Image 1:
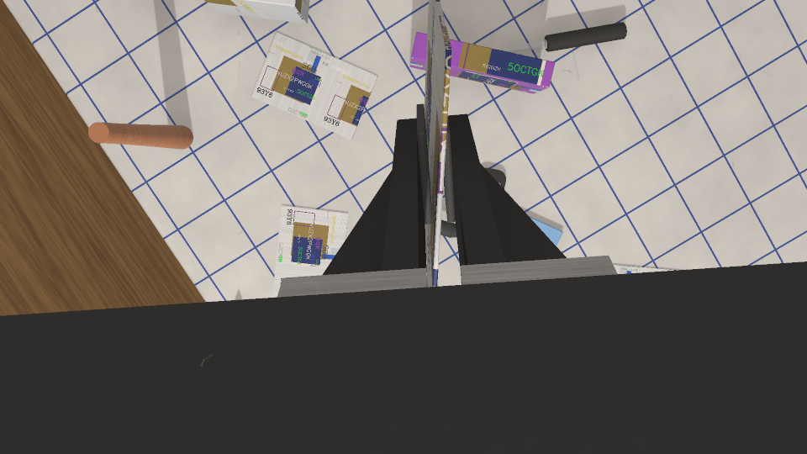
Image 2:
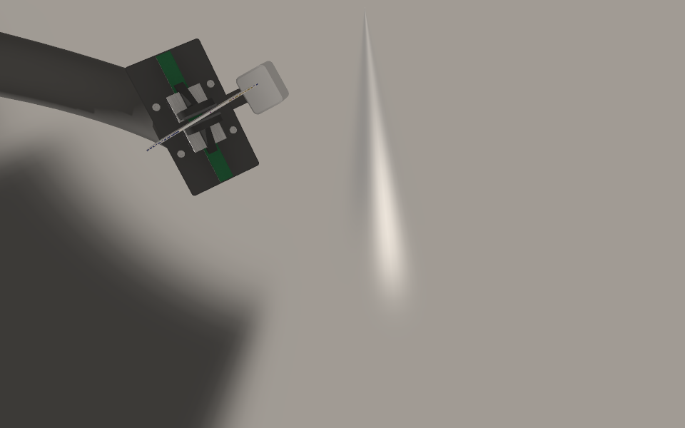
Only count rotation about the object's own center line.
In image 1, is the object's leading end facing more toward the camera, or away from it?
Away
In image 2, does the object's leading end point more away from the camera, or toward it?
Toward
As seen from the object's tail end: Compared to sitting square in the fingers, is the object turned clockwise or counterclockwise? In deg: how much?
7° clockwise
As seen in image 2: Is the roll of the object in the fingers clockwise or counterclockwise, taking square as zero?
Counterclockwise
